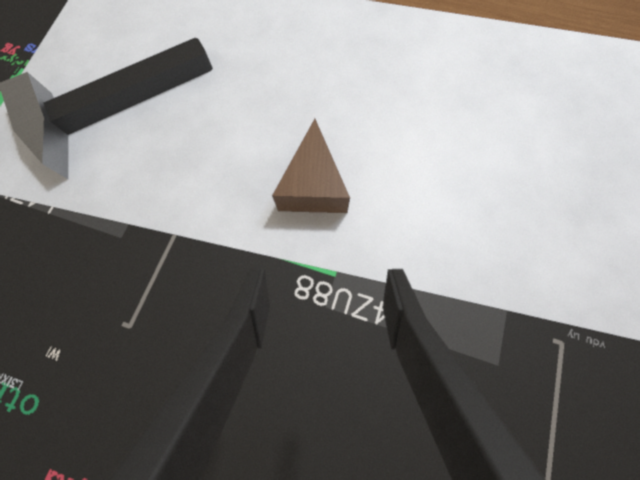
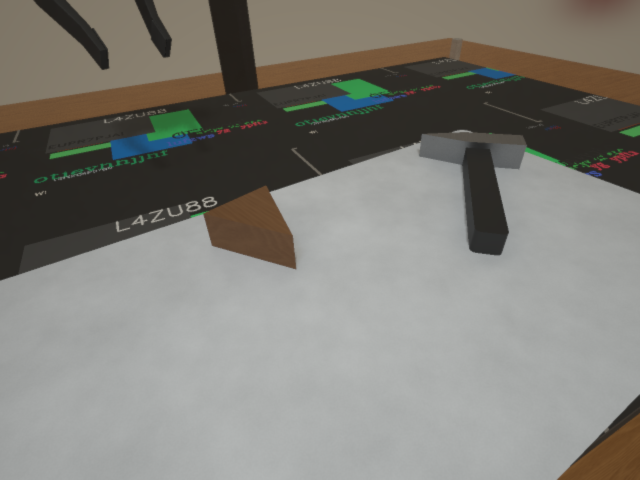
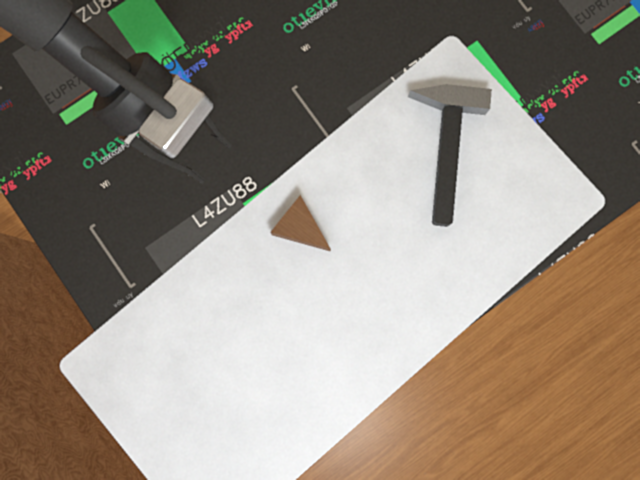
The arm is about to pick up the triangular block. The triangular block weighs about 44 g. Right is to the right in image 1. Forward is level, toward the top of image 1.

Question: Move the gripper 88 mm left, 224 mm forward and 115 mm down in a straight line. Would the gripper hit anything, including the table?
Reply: No
